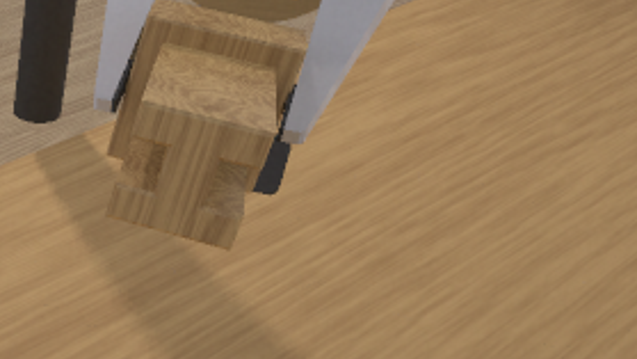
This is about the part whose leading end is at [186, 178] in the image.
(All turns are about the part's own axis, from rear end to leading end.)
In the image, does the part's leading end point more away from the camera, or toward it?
Toward

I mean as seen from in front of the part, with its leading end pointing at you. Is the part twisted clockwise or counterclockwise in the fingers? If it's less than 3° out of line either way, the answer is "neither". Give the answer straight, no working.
Clockwise

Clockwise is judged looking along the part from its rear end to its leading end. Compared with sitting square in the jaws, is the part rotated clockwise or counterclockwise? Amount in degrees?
Counterclockwise, 6°

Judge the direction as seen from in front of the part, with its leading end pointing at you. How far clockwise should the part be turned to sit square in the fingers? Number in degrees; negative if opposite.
-6

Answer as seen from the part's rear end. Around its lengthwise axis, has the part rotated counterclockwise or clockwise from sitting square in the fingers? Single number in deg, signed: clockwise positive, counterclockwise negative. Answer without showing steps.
-6
